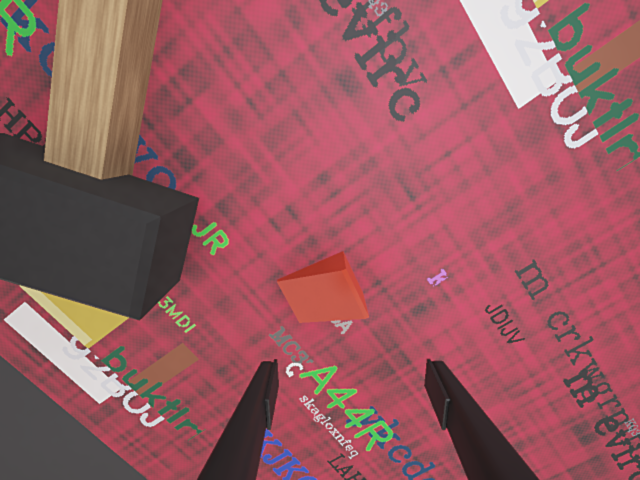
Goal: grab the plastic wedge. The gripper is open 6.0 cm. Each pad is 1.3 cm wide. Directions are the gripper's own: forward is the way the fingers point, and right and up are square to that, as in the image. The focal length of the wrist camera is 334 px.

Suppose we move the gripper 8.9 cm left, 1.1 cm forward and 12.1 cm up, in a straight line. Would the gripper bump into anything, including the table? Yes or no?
Yes
